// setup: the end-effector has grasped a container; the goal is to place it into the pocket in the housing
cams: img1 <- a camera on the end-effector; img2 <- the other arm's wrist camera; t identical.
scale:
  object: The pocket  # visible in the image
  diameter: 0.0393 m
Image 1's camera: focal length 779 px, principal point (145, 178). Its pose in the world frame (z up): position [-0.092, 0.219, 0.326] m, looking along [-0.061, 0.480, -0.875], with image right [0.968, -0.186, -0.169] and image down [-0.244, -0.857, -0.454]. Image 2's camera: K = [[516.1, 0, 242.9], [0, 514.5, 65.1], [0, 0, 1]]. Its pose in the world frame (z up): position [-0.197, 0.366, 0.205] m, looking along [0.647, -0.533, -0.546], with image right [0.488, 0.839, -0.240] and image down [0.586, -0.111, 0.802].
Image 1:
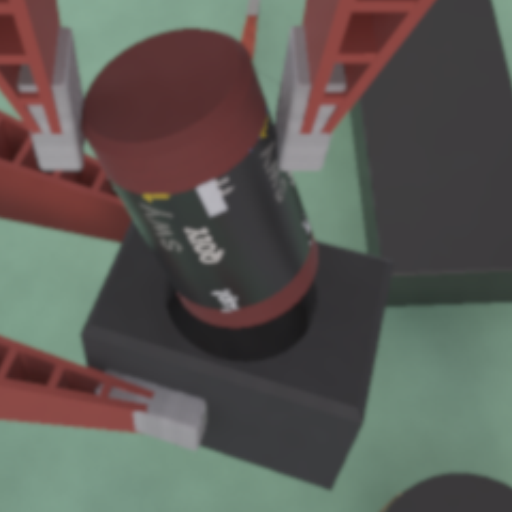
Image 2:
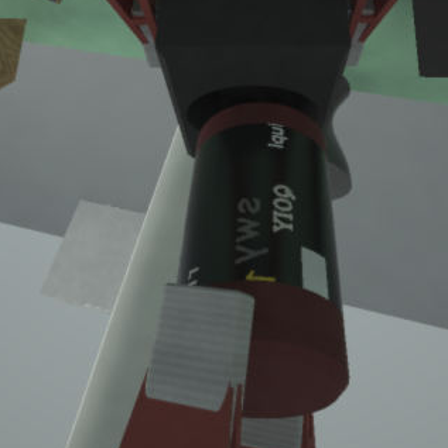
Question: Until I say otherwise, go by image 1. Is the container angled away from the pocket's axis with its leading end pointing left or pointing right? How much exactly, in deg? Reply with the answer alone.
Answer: right, 20 degrees

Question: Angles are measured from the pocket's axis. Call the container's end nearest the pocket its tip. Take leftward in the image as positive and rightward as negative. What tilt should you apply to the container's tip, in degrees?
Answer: 20°

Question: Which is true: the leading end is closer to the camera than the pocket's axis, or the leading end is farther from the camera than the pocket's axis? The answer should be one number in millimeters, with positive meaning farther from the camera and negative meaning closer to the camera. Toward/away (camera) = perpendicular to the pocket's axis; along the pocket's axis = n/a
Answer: +2.3

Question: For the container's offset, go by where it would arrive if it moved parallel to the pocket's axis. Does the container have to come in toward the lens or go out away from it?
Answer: in

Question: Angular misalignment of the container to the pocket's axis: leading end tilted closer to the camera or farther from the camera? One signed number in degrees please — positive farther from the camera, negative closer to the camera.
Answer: -1

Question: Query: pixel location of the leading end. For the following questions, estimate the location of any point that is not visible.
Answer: (246, 267)

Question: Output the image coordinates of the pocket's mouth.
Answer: (240, 291)

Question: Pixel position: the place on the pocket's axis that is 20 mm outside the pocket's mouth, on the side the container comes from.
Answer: (245, 248)

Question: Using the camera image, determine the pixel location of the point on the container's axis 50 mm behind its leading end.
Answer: (182, 130)

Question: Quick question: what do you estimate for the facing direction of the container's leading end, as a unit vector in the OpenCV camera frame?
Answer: [0.36, 0.65, 0.67]

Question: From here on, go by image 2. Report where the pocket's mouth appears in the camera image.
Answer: (252, 117)

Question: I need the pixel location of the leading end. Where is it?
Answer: (261, 143)

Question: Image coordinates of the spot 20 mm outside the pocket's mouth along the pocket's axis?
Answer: (253, 182)

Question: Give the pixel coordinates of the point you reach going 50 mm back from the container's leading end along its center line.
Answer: (256, 318)

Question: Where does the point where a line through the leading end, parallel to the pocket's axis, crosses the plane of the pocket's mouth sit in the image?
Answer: (261, 117)

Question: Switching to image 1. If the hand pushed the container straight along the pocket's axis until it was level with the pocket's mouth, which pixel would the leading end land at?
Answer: (244, 284)

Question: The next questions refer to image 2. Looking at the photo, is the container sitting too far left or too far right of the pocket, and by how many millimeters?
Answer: Too far right, 2.4 mm

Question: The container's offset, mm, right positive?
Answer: 2.4 mm
